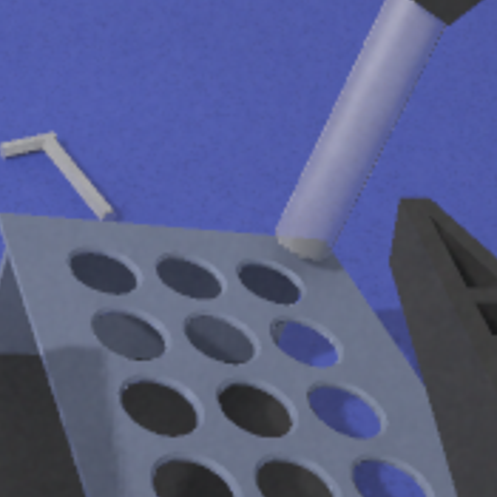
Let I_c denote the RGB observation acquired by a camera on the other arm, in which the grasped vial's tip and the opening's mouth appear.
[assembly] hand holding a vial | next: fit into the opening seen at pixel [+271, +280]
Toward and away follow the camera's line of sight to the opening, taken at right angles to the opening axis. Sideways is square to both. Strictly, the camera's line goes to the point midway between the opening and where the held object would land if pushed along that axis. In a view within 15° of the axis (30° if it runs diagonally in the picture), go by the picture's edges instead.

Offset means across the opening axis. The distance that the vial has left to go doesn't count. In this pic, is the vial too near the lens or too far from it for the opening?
Too far
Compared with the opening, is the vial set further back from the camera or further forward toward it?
Further back
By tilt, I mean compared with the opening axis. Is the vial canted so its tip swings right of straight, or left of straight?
Left
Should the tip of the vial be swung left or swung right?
It should be swung right.
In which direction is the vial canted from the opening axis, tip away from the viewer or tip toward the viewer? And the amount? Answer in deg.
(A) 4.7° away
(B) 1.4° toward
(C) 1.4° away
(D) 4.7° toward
D
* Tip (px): x=300, y=245
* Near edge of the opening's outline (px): x=263, y=296
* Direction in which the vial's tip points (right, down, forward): [-0.33, 0.83, 0.44]
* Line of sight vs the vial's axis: 65.7°
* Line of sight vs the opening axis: 58.8°
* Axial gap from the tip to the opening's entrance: 3.4 mm
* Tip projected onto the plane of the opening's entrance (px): x=296, y=255
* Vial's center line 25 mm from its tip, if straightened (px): x=338, y=163
